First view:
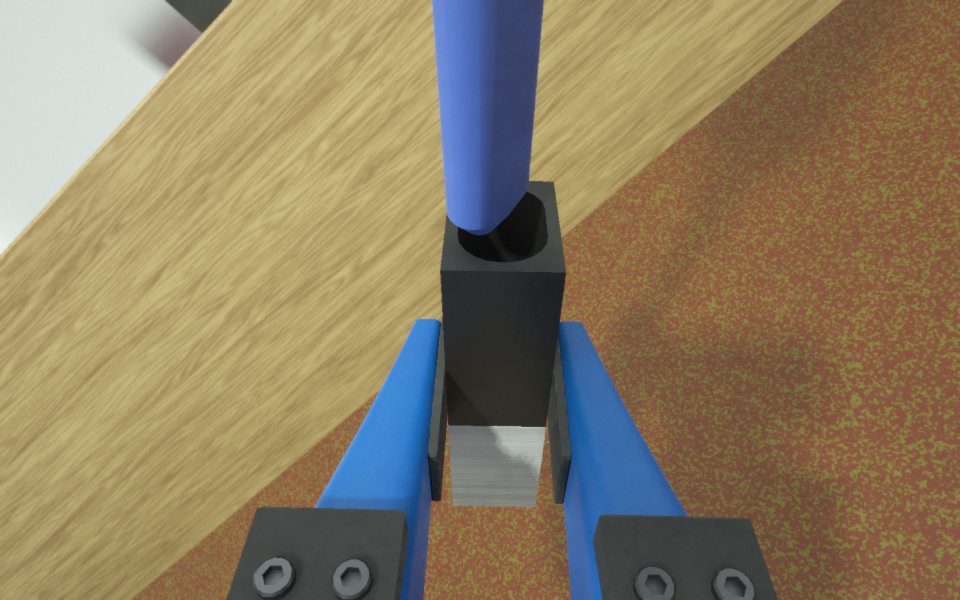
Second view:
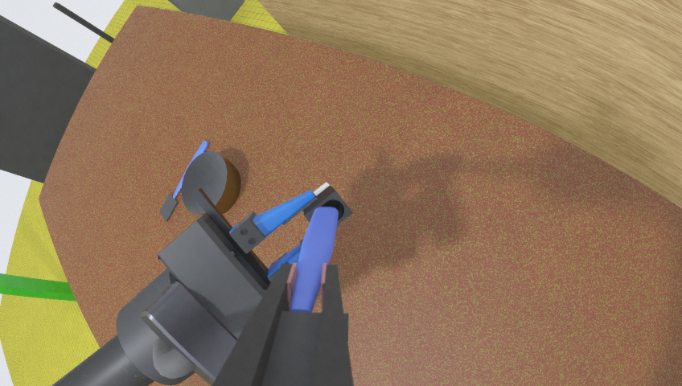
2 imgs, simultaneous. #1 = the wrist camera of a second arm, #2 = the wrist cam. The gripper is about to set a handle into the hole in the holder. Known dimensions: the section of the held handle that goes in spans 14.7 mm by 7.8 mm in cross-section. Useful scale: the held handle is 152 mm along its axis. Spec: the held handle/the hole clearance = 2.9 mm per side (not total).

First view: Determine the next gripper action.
Swing the handle's rear end 12° away from the camera, pivoting on its leading end. Turn it 37° counterclockwise, as seen from its rear end. Move the handle 2.3 mm right. Then guide it straight in.
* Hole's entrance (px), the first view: [502, 221]
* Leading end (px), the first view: [488, 216]
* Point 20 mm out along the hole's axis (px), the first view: [507, 95]
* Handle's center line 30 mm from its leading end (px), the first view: [489, 28]
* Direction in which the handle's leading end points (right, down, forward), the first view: [0.00, 0.59, 0.81]
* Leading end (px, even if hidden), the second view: [326, 211]
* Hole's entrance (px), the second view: [328, 214]
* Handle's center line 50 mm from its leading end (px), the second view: [318, 241]
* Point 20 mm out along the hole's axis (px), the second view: [332, 220]
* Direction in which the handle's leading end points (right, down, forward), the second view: [0.04, -0.23, 0.97]
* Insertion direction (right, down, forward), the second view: [-0.13, -0.11, 0.99]
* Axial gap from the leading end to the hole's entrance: 0.9 mm
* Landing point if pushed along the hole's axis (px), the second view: [326, 211]
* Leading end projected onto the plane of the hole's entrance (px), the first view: [488, 221]
